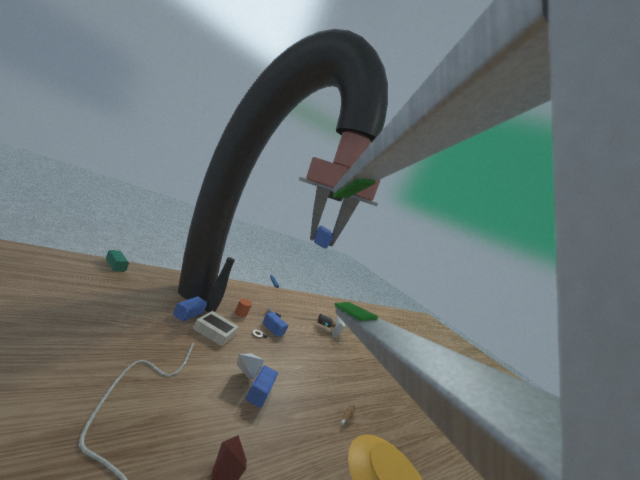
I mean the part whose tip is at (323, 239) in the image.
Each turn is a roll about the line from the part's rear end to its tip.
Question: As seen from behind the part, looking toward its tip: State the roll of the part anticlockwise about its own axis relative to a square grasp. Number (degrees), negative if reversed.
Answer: +12
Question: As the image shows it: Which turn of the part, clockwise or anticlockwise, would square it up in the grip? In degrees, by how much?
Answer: Anticlockwise, 12°
